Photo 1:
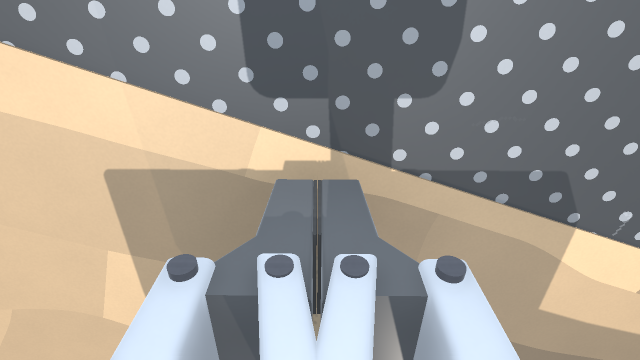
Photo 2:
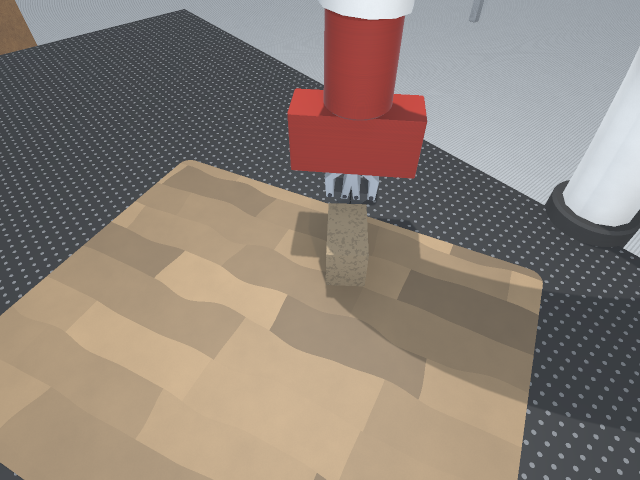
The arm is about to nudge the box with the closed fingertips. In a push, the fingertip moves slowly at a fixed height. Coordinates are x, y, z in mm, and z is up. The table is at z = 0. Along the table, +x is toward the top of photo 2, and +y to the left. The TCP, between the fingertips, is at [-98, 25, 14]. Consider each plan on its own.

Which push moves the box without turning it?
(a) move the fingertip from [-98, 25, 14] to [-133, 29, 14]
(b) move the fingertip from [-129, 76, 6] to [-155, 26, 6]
(a)

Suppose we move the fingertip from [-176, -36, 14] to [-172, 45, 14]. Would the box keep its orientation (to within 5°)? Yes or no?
No

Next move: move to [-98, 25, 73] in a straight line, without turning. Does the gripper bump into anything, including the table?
No

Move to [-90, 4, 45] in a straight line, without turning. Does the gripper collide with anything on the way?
No.

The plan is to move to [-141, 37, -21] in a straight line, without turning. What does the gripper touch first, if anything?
The box

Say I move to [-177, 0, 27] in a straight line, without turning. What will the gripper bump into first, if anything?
The box
